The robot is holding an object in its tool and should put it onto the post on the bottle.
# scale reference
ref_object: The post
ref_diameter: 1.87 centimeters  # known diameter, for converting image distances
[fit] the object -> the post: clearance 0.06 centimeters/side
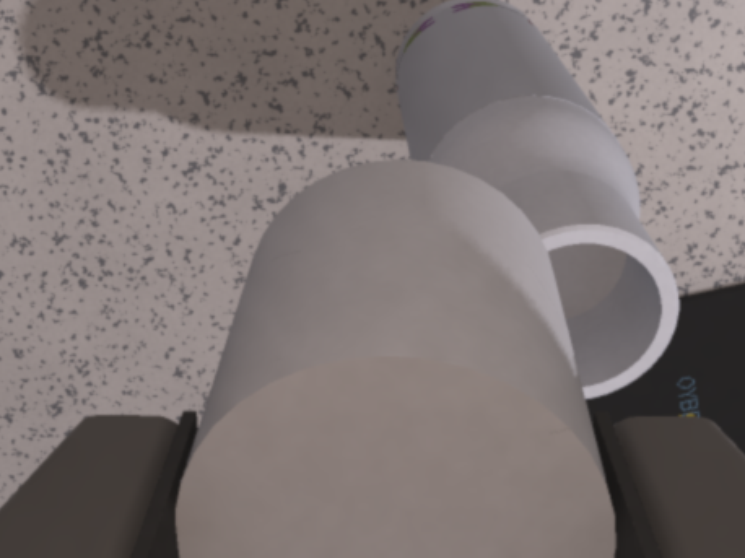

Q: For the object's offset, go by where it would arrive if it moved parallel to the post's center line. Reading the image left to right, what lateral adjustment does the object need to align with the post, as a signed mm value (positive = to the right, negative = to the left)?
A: +14 mm
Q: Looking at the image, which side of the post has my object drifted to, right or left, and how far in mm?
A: Left, 14 mm
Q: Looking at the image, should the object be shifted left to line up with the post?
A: No
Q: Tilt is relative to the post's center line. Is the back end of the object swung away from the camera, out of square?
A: No
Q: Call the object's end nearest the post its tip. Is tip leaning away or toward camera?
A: away
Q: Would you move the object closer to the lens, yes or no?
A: No
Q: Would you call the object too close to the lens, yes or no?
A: Yes
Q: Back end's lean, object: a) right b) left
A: b
